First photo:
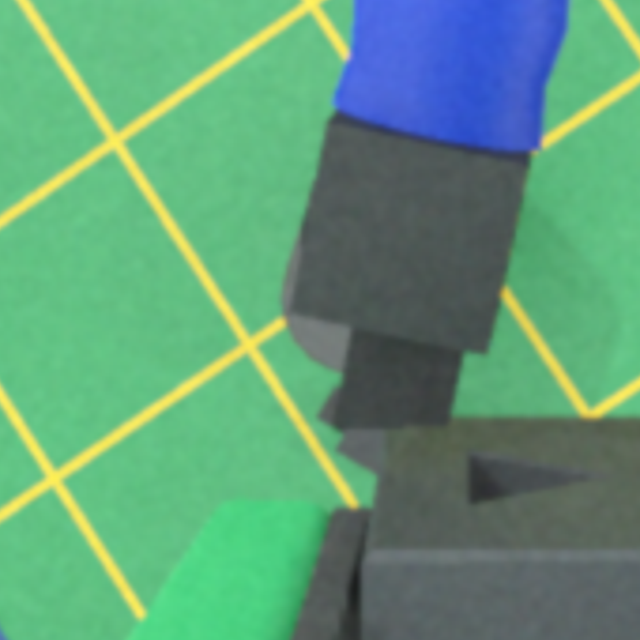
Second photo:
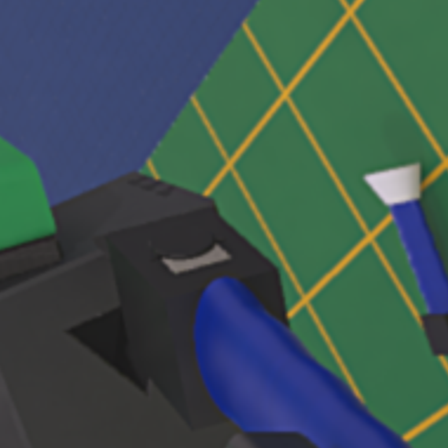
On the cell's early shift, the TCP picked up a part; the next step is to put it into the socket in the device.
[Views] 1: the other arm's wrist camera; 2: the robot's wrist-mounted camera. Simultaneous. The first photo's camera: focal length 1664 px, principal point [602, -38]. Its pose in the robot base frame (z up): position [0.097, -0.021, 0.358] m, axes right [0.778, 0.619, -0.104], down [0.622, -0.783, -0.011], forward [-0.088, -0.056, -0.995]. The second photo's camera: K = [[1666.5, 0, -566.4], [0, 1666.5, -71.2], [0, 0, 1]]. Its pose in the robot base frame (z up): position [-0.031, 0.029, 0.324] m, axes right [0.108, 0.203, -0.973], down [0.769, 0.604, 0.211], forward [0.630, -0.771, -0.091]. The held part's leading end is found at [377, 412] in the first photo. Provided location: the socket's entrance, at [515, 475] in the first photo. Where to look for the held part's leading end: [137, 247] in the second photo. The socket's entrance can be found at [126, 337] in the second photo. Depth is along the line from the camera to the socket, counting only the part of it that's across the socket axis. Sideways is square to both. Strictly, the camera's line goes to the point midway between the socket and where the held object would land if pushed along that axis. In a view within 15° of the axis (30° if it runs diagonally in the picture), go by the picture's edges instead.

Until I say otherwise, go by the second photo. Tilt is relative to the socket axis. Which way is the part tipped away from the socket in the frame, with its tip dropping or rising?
rising
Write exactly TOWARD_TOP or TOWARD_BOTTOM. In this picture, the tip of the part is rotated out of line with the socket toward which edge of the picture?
TOWARD_TOP
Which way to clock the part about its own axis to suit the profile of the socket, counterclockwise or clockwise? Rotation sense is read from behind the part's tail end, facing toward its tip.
counterclockwise
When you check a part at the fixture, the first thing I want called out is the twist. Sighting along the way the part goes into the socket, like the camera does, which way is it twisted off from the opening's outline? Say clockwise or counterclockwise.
clockwise
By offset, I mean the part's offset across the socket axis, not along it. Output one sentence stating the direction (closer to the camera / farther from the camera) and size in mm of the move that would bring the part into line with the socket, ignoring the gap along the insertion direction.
Move it 4.7 mm farther from the camera.
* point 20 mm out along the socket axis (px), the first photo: [522, 156]
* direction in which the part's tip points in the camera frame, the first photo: [-0.21, 0.97, 0.15]
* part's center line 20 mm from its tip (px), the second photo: [239, 355]
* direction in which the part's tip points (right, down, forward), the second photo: [0.00, -0.25, 0.97]
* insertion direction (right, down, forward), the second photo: [-0.07, -0.03, 1.00]
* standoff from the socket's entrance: 3.1 mm
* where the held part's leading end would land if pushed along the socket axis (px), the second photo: [121, 240]
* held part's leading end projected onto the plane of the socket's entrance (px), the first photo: [377, 460]
